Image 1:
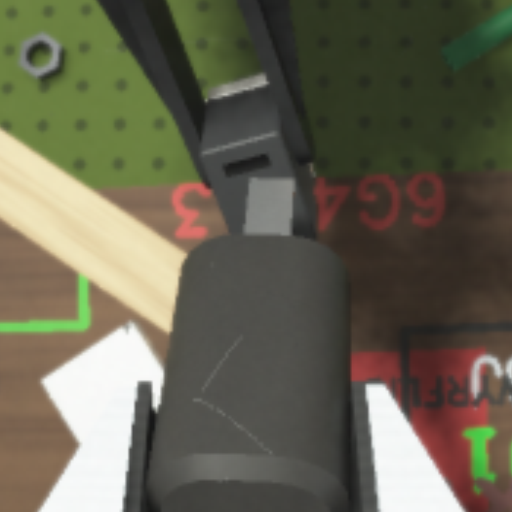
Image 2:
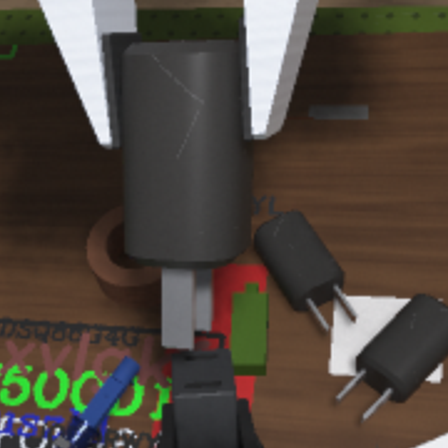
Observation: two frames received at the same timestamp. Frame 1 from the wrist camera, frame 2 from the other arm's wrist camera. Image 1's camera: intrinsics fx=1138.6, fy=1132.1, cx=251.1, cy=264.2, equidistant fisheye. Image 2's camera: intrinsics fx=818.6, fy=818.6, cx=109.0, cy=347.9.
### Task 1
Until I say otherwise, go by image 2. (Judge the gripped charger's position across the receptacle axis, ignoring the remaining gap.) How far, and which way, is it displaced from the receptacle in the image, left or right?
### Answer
2.5 mm left
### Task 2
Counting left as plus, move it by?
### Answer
-2.5 mm
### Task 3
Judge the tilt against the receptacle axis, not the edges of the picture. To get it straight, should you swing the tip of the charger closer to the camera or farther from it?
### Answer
farther
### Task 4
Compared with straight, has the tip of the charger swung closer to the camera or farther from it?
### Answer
closer
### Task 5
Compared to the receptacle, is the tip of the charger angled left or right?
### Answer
Left.
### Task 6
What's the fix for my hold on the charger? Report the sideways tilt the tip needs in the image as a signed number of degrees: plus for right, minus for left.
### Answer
4.7°
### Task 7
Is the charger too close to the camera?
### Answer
Yes.
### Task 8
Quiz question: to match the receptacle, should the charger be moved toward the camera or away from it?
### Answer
Away from it
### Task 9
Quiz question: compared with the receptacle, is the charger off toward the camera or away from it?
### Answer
Toward it
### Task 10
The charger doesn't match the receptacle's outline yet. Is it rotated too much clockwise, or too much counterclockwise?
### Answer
It's rotated too much clockwise.
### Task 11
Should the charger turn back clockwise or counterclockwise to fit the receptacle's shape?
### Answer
counterclockwise
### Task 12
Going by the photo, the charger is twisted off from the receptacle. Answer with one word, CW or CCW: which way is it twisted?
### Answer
CW
